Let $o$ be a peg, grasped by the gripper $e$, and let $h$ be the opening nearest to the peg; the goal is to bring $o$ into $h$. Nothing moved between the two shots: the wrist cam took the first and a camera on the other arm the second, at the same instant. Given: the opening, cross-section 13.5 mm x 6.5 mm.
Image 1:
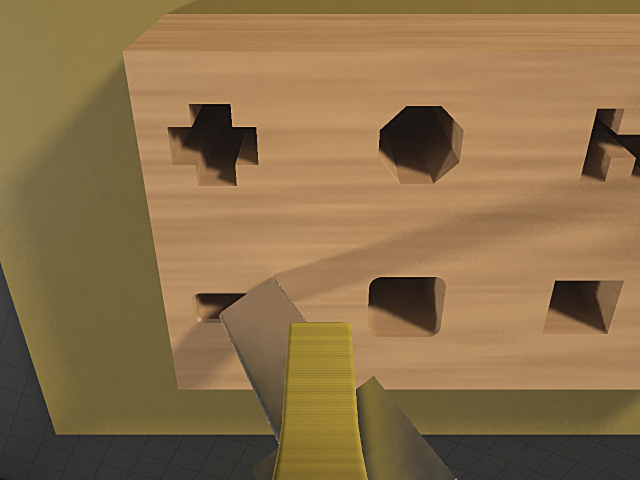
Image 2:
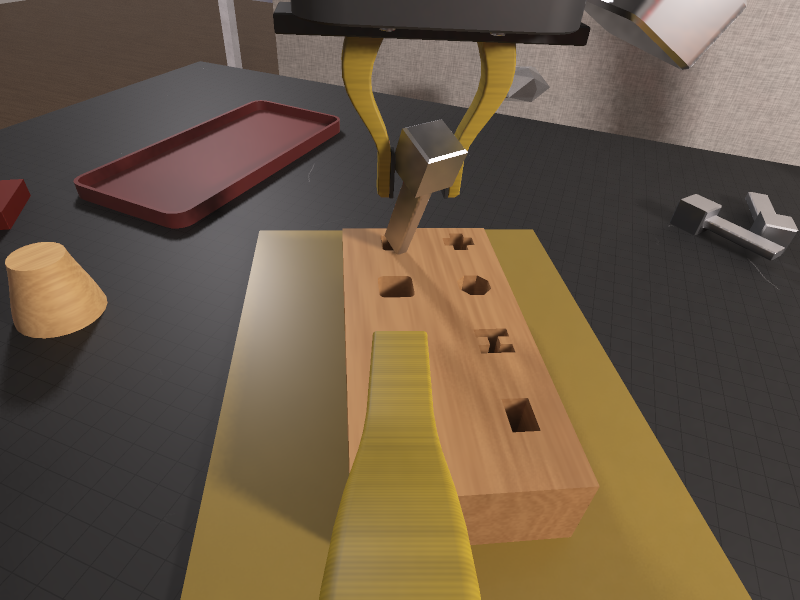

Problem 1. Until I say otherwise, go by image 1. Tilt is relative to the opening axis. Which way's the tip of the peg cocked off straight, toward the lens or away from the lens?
Away

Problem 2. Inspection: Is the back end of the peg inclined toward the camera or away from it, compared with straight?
The back end is inclined 13° toward the camera.

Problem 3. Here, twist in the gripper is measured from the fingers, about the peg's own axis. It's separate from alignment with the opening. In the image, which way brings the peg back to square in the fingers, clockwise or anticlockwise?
clockwise

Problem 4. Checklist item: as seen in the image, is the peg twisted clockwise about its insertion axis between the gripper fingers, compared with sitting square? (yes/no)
No

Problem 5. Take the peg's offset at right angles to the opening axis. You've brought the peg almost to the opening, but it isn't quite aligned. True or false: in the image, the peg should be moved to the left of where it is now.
True

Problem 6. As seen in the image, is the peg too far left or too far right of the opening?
Too far right

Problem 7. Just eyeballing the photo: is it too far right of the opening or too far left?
It's too far right.

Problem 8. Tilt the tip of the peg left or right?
Right

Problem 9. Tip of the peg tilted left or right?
Left

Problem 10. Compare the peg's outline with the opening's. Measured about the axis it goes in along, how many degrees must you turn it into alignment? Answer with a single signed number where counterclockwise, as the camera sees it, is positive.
-28 degrees

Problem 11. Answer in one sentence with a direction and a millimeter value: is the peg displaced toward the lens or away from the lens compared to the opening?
It is displaced 3.7 mm toward the lens.

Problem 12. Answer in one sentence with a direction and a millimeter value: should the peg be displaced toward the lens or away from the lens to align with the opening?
It should be displaced 3.7 mm away from the lens.

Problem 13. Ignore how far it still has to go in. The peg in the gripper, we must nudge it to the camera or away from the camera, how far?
Away from the camera, 3.7 mm.
